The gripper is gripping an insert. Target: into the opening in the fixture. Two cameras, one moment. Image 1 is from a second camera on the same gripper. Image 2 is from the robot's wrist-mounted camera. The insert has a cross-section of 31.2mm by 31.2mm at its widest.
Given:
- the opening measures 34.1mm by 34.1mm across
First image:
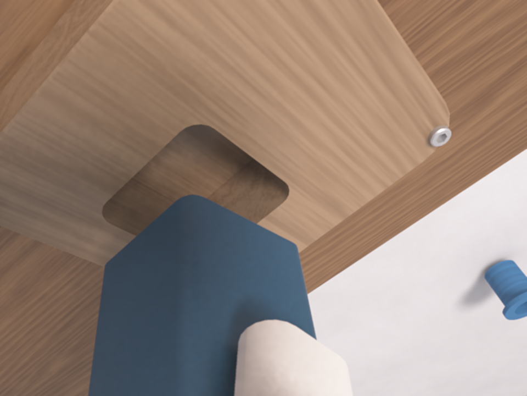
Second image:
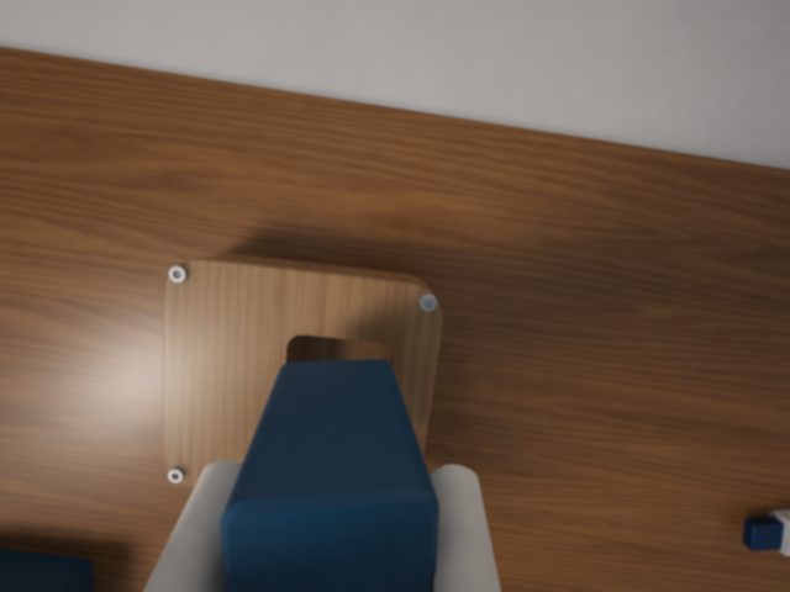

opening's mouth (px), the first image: (200, 202)
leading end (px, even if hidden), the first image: (202, 254)
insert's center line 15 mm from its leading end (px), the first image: (205, 318)
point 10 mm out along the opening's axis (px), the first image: (206, 233)
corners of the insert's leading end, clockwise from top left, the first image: (106, 265), (189, 190), (296, 244), (211, 301)
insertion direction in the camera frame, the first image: [-0.24, -0.67, 0.70]
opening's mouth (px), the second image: (337, 389)
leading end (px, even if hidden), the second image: (337, 410)
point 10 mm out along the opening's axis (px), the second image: (332, 403)
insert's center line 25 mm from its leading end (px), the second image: (336, 465)
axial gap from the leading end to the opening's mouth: 14.4 mm
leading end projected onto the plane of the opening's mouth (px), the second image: (343, 390)
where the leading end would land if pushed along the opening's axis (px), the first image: (193, 208)
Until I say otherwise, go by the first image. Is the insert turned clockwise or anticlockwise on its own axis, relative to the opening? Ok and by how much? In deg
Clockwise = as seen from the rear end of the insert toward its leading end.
anticlockwise, 6°
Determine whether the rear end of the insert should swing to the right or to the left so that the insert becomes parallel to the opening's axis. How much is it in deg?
right, 7°
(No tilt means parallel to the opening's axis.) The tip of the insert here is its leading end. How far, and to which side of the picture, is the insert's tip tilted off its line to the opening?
7° to the right
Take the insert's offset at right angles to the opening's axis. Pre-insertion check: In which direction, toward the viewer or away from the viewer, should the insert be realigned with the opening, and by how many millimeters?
Toward the viewer, 1.5 mm
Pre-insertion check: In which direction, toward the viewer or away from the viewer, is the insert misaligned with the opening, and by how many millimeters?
Away from the viewer, 1.5 mm
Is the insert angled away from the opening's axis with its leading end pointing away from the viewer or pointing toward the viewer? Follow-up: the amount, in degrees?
toward, 4°
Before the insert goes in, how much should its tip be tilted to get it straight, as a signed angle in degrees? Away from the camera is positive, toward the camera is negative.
+4°
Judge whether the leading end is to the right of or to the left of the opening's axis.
left
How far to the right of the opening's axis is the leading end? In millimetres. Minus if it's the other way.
-1.7
